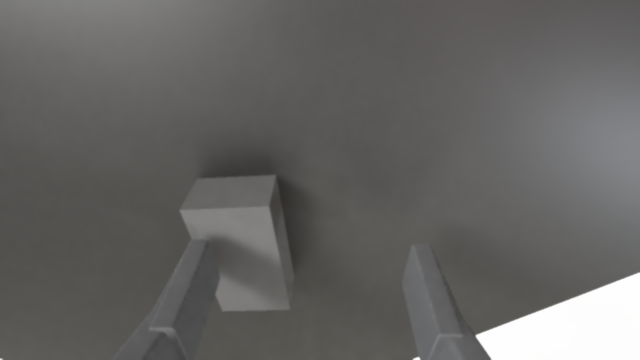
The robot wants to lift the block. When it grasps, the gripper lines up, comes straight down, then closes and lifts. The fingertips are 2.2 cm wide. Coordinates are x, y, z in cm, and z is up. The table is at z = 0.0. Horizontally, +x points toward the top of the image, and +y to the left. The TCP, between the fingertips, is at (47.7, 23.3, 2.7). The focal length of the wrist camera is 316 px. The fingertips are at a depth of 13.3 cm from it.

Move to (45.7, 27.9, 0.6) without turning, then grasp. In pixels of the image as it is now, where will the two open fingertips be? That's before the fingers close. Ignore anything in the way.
(146, 253) and (302, 256)

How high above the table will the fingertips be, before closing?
0.6 cm

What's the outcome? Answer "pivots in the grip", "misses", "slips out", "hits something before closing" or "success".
success

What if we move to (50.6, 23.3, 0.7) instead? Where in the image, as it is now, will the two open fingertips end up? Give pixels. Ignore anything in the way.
(215, 175) and (407, 180)

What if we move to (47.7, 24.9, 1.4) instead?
(190, 237) and (366, 241)

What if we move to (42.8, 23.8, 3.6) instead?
(218, 342) and (383, 346)

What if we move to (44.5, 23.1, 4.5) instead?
(224, 342) and (408, 346)

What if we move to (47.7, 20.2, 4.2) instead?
(286, 293) and (497, 298)
